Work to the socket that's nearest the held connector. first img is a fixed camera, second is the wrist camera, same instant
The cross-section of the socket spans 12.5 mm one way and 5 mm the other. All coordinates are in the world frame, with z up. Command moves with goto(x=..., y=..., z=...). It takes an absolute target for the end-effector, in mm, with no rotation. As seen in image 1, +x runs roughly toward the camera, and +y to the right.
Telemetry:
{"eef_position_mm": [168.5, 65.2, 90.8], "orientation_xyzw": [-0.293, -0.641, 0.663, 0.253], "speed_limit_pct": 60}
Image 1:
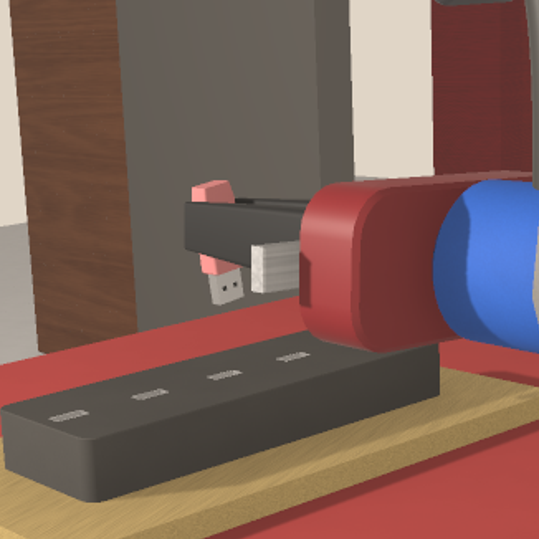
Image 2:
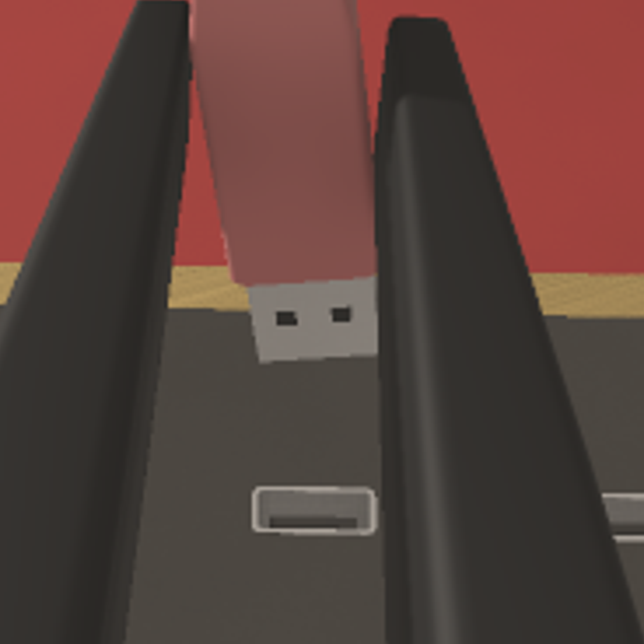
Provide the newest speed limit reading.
60%
